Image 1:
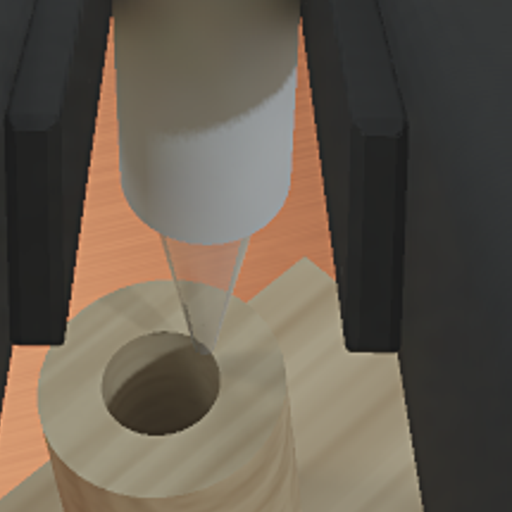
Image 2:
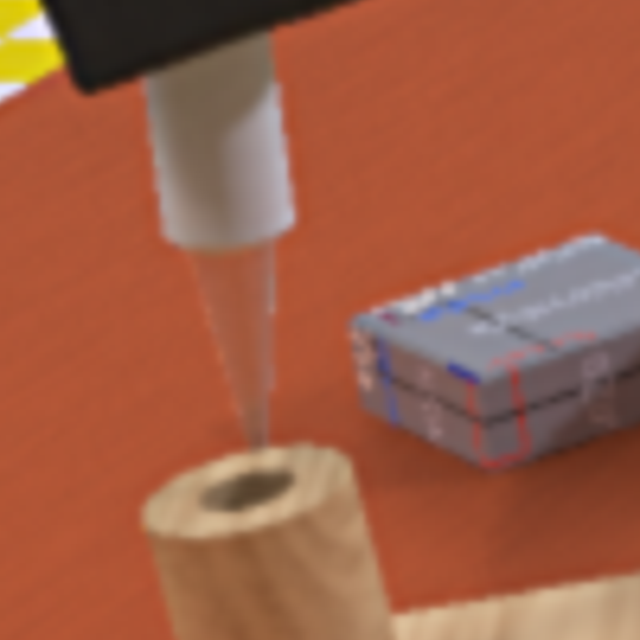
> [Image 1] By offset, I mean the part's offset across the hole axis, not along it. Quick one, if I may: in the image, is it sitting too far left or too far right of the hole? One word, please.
right
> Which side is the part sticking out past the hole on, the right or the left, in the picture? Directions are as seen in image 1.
right
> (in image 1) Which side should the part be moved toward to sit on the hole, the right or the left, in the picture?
left
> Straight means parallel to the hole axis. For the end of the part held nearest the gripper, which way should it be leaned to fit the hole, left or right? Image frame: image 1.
left
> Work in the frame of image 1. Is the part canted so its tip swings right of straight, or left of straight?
Left
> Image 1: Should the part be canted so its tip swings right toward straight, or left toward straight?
Right
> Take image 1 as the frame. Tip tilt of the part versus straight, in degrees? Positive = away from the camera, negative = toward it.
+5°
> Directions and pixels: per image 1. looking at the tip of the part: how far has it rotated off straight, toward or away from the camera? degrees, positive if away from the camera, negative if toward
+5°
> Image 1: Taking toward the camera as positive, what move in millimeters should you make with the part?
0.9 mm
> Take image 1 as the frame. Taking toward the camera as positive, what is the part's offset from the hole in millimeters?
-0.9 mm
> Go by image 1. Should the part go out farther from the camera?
No
